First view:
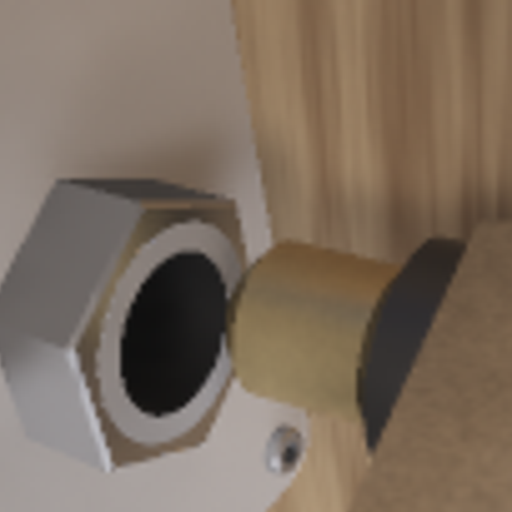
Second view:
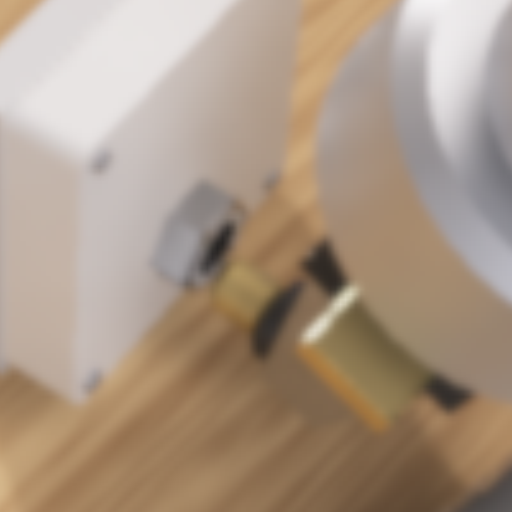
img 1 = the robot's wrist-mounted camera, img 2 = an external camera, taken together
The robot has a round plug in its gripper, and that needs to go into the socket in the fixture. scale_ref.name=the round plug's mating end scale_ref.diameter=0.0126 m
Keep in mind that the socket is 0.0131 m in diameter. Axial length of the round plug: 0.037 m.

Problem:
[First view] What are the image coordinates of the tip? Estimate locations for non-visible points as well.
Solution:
(254, 312)
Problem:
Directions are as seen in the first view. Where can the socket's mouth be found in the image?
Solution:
(175, 334)
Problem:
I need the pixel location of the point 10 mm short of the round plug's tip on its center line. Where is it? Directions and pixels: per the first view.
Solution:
(369, 342)
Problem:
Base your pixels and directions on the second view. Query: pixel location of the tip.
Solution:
(222, 277)
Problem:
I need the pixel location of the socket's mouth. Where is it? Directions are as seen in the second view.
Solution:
(217, 247)
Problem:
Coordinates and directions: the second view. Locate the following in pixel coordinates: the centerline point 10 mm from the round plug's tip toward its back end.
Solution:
(261, 305)
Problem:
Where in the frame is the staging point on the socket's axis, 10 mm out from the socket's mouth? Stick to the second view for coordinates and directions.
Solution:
(258, 271)
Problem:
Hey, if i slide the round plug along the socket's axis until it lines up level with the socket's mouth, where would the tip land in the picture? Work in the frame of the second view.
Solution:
(211, 271)
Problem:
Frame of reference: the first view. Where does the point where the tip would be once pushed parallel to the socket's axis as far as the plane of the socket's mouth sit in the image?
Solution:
(227, 304)
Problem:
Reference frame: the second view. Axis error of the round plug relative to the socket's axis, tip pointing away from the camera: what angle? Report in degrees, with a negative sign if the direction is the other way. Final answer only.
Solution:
-2
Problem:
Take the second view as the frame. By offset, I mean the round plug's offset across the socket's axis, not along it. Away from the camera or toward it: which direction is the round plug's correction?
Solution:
Toward the camera.
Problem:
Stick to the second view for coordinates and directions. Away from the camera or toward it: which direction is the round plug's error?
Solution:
Away from the camera.
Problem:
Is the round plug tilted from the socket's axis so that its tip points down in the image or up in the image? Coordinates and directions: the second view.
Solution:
up
